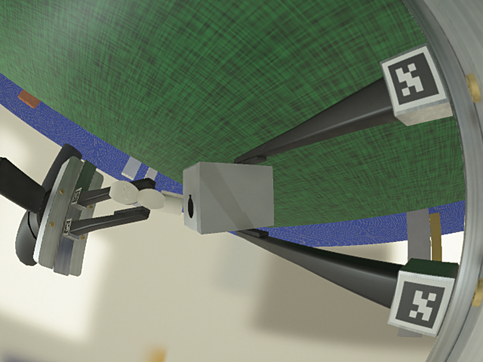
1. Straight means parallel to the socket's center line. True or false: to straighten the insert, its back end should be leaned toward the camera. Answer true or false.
true
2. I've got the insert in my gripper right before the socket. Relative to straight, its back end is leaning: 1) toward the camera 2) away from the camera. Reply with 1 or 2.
2
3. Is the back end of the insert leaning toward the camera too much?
No
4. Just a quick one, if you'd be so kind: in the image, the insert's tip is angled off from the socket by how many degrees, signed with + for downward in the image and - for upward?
+14°
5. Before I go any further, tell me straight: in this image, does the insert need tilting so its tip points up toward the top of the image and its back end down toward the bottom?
Yes
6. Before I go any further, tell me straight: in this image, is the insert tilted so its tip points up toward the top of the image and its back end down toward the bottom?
No
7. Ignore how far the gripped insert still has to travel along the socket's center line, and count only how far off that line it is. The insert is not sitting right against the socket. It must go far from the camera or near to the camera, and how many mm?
Near to the camera, by 5.0 mm.
